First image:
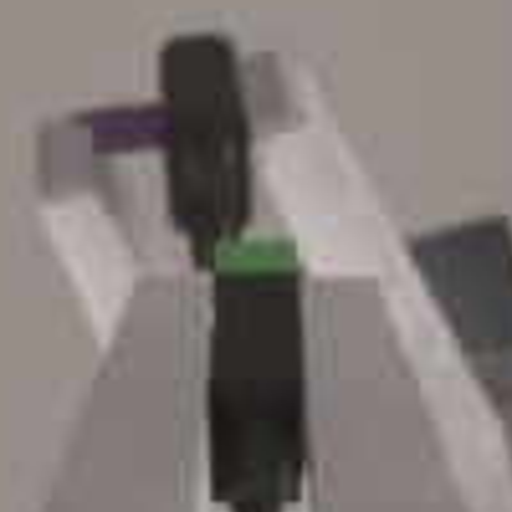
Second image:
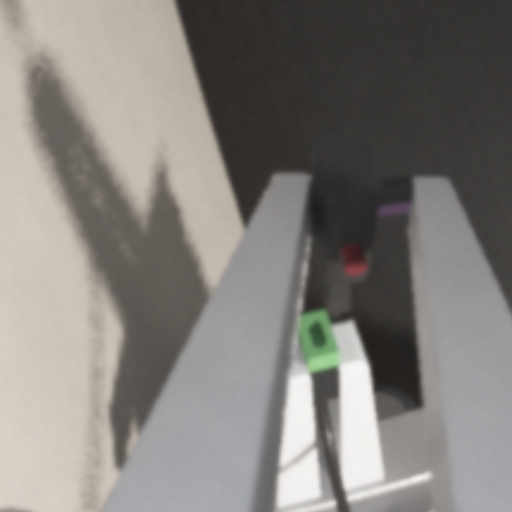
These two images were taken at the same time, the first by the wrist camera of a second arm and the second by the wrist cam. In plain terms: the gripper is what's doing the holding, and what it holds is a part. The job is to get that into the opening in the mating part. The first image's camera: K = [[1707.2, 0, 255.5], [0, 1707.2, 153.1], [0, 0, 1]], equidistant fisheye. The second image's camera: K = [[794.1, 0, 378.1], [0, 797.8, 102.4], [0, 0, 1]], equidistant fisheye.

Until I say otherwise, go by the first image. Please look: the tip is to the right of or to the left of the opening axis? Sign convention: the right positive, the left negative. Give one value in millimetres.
-3.1

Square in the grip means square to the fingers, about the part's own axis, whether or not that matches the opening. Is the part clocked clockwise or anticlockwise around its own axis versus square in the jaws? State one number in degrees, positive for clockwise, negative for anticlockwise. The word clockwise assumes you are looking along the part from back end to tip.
-15

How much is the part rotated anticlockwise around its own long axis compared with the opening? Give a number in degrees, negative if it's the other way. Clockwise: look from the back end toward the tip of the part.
-3

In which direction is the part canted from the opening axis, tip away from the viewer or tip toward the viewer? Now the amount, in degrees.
away, 2 deg

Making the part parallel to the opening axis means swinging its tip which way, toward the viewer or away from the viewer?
toward
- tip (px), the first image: (217,255)
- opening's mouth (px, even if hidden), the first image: (255,296)
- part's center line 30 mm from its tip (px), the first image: (203,124)
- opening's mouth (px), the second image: (317,334)
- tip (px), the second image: (332,310)
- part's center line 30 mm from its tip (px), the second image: (342,204)
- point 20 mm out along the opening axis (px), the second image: (314,279)
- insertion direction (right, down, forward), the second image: [-0.05, 0.68, 0.73]
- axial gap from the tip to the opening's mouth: 7.4 mm
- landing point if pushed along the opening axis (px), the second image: (332,328)
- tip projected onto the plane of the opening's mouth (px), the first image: (215,292)

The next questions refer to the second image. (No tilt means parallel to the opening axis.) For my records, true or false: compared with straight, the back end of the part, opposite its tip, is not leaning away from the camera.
False

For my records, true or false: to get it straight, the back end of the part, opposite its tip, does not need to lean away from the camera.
True
